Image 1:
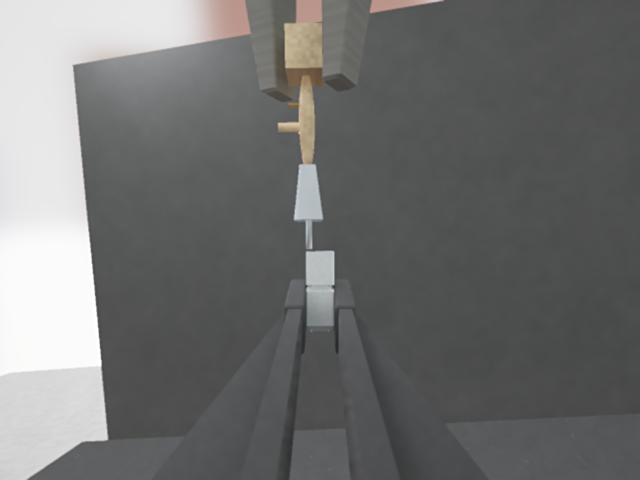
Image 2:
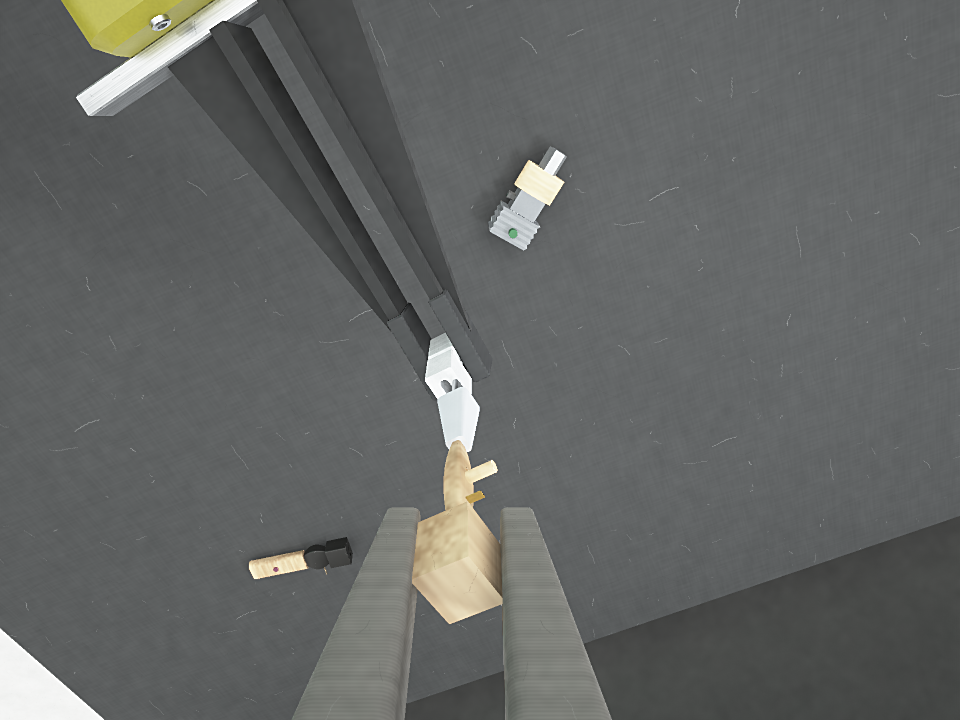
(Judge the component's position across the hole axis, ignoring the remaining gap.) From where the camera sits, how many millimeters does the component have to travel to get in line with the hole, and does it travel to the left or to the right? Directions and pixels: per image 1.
3.4 mm, to the right
